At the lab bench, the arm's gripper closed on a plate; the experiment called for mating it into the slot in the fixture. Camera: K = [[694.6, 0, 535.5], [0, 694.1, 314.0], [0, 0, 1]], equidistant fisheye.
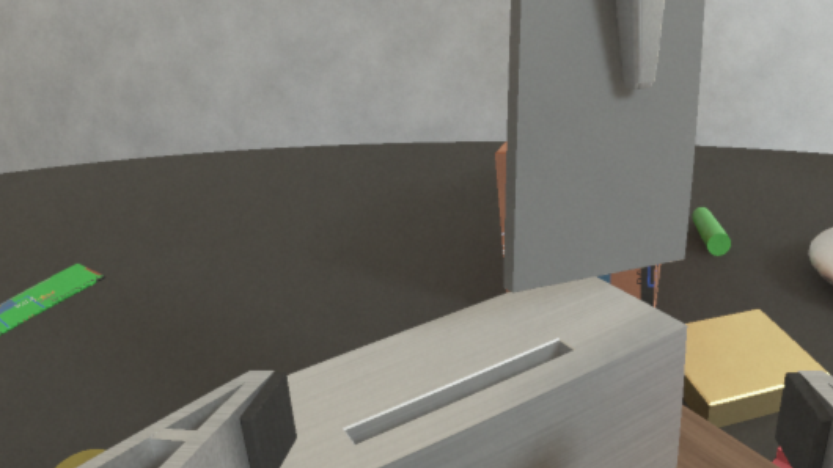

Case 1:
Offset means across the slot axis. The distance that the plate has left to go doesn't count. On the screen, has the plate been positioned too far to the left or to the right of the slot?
It has been positioned too far to the right.

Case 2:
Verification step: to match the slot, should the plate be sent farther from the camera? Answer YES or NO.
NO

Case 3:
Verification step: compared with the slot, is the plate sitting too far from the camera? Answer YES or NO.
YES

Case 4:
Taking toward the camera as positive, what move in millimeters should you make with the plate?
23.5 mm

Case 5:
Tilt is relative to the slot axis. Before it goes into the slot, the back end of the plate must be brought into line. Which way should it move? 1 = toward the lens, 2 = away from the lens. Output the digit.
1

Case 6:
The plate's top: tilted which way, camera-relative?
Away from the camera.

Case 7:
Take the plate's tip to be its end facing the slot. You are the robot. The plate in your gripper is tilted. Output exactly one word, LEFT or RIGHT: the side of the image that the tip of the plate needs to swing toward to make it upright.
RIGHT

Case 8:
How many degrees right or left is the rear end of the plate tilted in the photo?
5° right.

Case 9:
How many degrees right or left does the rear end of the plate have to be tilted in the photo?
5° left.
